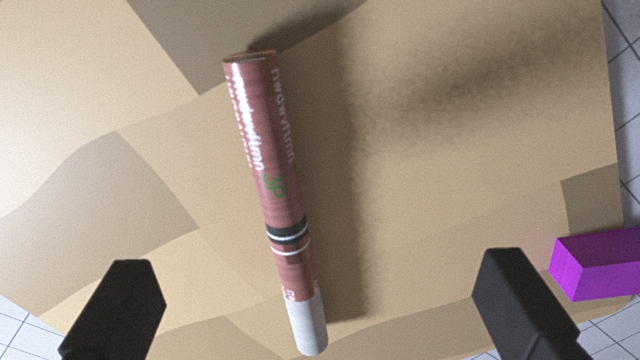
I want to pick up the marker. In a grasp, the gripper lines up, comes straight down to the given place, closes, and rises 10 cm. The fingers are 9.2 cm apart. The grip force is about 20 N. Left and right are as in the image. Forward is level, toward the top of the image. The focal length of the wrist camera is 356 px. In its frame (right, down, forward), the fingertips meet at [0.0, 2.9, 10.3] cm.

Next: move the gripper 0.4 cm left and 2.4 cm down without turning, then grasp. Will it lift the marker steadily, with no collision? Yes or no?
No
